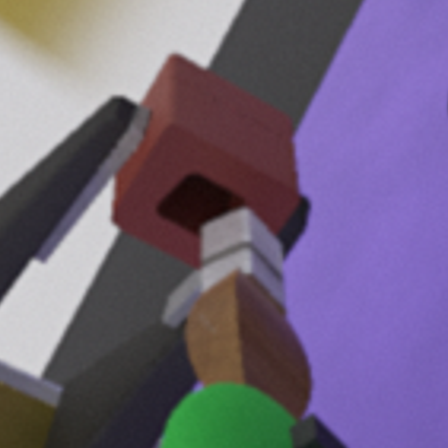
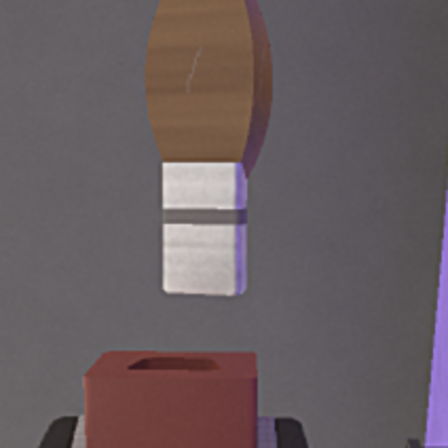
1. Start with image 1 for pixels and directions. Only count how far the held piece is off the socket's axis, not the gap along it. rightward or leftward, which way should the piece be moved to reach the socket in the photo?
leftward

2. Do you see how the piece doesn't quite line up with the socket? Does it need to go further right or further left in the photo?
It needs to go further left.

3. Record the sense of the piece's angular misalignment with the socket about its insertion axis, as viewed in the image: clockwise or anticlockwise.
clockwise

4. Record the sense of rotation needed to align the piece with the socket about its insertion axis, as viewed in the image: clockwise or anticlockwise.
anticlockwise
